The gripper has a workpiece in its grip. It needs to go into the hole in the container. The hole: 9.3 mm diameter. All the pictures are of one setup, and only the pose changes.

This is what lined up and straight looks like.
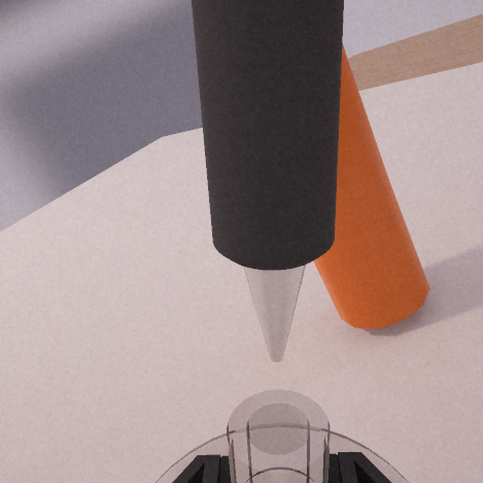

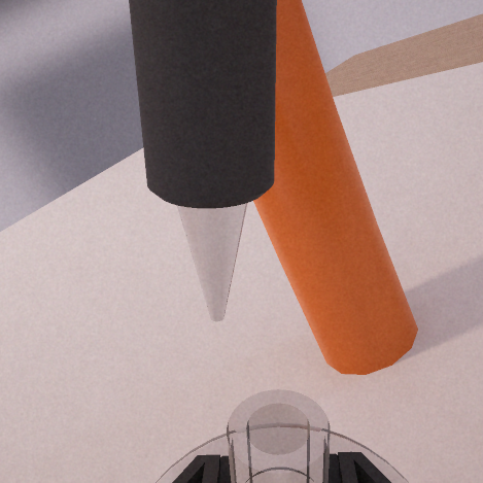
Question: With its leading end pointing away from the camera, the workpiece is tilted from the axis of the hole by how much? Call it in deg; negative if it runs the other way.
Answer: -2.6

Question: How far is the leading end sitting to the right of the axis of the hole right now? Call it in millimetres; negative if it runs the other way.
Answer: -7.4
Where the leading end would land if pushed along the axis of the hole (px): [227, 427]
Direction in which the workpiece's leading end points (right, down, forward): [-0.01, 0.91, 0.42]

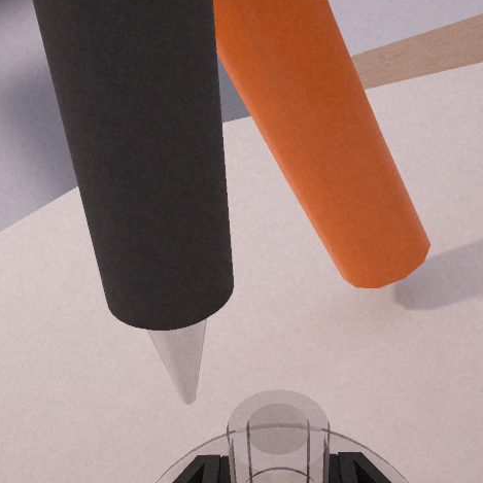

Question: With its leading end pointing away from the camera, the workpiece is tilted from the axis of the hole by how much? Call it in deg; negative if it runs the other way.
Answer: 3.7

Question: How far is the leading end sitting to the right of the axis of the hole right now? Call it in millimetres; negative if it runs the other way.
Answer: -11.9
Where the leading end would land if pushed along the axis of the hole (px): [195, 447]
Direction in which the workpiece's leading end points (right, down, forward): [0.02, 0.86, 0.52]

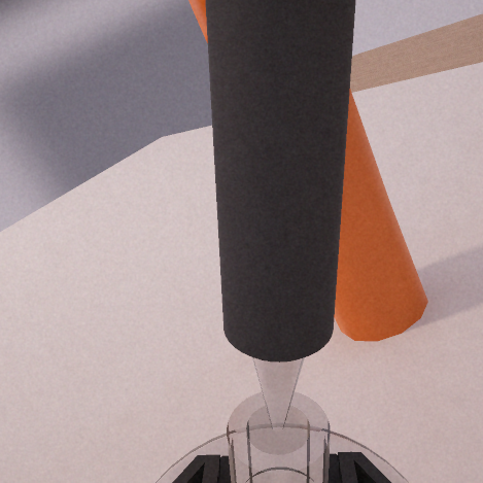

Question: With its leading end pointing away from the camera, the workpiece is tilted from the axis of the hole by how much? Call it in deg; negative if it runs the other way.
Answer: -0.7

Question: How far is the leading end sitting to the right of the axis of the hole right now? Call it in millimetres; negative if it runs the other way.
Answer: -0.1
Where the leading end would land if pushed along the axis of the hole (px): [277, 427]
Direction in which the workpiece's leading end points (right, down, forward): [0.00, 0.89, 0.45]
